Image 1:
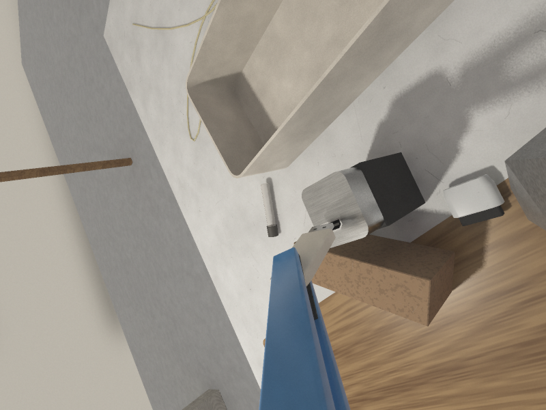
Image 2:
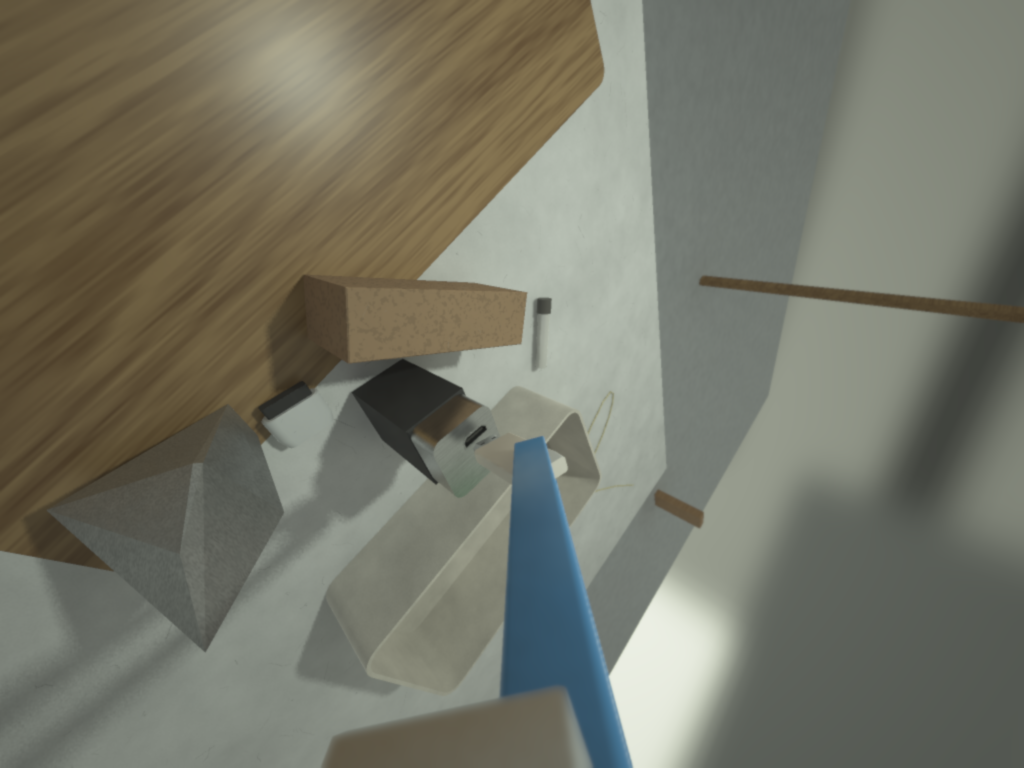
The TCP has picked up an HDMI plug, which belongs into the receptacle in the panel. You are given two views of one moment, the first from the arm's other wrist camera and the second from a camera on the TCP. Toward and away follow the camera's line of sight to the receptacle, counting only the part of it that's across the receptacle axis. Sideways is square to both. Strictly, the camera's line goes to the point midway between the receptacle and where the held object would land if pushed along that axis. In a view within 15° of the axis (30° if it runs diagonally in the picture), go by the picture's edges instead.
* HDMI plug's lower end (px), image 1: (323, 227)
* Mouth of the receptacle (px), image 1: (331, 226)
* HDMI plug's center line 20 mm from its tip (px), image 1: (311, 246)
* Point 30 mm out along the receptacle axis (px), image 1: (300, 241)
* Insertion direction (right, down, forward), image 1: [0.70, -0.23, 0.68]
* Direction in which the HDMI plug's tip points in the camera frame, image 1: [0.47, -0.46, 0.75]
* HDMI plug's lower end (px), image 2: (485, 442)
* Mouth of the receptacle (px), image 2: (475, 435)
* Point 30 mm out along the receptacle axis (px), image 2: (518, 461)
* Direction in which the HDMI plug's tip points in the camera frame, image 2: [-0.51, -0.10, 0.86]
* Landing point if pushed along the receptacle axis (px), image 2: (476, 437)
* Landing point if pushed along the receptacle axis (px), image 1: (330, 224)
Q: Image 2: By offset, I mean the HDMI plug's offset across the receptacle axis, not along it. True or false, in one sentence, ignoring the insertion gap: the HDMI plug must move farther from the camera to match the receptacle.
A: False, it must not move farther from the camera.
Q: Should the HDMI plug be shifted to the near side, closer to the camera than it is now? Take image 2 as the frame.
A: Yes
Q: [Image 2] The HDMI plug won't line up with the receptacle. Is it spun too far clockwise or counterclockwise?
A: It's spun 11° too far clockwise.
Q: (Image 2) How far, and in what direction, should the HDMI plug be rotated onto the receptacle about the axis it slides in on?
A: 11 degrees counterclockwise
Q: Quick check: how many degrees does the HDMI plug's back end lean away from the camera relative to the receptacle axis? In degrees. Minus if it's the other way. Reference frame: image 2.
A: -19
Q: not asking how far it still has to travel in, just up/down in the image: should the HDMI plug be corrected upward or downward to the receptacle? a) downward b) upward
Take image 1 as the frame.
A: a
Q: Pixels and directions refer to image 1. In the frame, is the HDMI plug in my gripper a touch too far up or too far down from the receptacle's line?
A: up
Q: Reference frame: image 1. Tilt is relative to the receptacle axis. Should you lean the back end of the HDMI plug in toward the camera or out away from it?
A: away
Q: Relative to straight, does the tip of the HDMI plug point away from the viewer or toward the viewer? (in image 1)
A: away
